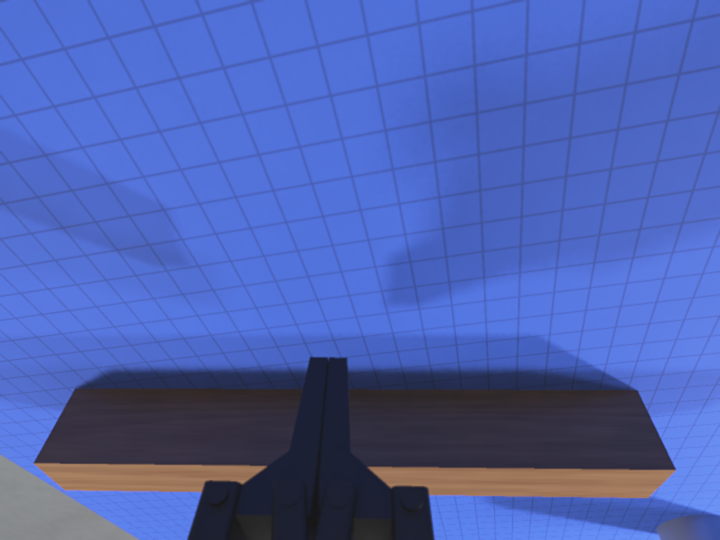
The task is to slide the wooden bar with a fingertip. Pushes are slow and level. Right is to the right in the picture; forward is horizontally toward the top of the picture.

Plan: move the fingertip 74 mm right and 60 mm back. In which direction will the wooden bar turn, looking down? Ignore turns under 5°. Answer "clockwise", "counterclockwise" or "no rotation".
clockwise

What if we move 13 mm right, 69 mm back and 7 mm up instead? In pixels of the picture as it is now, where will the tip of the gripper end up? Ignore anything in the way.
(371, 498)

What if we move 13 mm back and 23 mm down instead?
(336, 344)

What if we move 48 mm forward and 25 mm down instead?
(328, 188)

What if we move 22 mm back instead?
(333, 417)

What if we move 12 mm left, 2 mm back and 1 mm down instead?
(290, 377)
